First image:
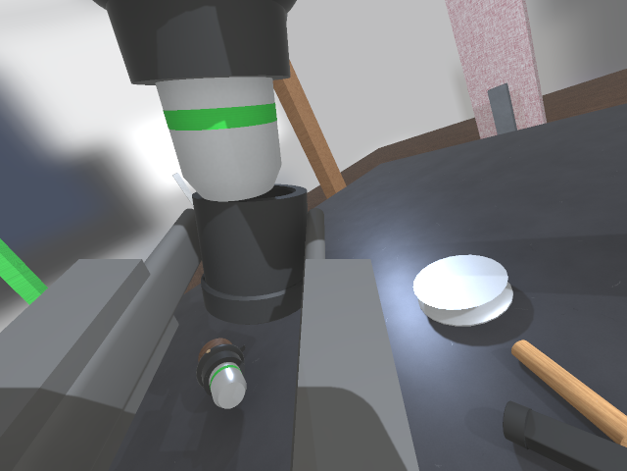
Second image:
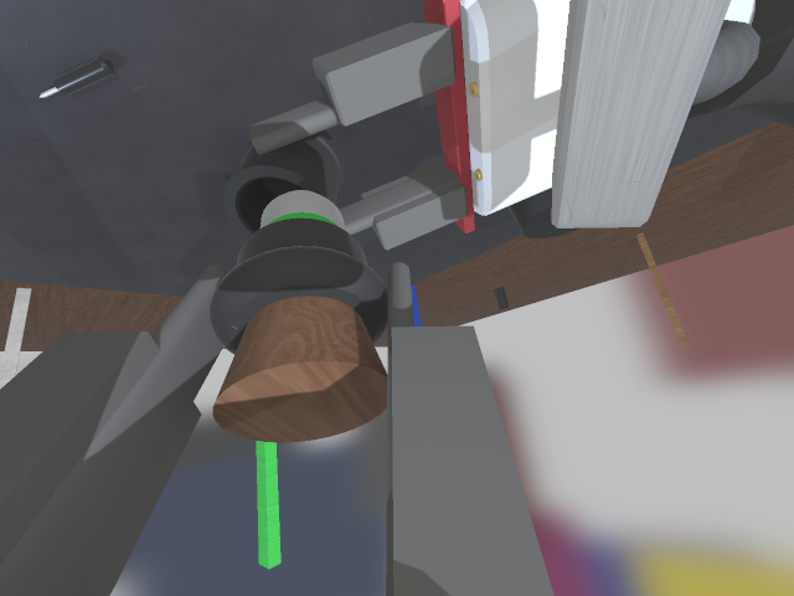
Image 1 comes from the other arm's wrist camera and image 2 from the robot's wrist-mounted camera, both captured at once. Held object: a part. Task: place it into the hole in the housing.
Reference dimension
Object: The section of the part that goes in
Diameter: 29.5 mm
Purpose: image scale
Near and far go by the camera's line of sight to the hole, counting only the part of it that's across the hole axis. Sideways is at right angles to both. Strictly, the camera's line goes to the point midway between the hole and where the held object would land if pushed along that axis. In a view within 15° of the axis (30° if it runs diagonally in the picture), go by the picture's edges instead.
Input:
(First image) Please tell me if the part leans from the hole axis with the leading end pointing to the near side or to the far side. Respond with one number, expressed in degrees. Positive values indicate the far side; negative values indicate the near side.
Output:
10

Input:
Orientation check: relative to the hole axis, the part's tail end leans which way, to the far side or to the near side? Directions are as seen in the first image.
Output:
near side

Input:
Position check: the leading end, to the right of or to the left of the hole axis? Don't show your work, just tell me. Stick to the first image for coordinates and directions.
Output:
left

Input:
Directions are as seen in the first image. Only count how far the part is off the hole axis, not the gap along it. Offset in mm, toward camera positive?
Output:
8.9 mm

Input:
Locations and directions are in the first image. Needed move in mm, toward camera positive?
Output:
-8.9 mm

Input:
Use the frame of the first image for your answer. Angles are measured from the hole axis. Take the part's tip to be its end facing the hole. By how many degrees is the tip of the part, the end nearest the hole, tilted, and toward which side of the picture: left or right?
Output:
5° to the right
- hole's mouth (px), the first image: (252, 191)
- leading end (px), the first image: (238, 188)
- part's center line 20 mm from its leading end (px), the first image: (224, 120)
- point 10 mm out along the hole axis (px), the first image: (249, 162)
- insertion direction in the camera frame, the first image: [0.01, 0.95, 0.31]
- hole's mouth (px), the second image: (279, 214)
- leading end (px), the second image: (303, 217)
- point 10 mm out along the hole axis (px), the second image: (273, 230)
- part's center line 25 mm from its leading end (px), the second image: (305, 260)
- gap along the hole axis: 2.5 mm
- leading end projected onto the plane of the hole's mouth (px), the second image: (304, 213)
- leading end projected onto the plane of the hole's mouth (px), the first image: (238, 195)
